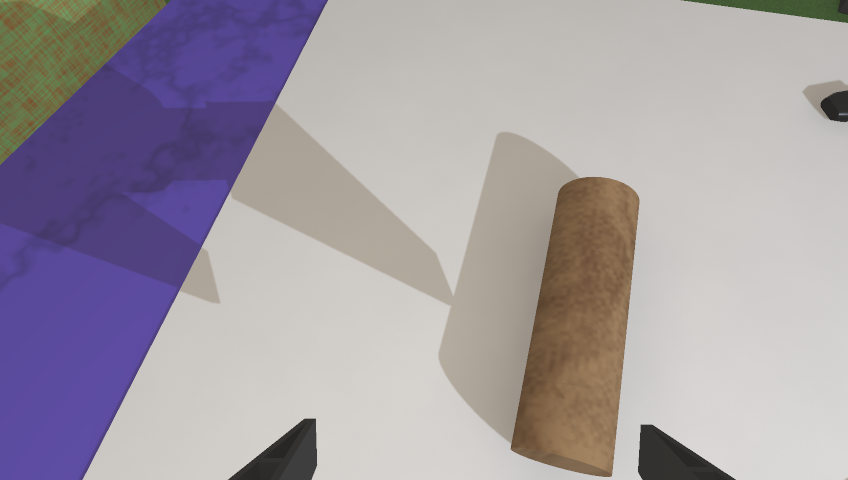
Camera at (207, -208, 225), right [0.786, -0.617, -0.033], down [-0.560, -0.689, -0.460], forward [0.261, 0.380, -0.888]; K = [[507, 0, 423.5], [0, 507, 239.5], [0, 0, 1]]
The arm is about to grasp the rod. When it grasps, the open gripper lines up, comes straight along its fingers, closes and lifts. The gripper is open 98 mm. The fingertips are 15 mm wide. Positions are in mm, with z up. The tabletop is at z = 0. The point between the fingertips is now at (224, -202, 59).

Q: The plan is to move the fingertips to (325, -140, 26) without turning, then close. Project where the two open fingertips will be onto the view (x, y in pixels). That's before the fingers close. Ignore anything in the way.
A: (442, 193) and (657, 193)

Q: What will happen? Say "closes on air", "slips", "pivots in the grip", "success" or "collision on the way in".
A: success

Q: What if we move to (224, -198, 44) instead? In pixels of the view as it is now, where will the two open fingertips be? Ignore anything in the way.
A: (319, 435) and (613, 441)
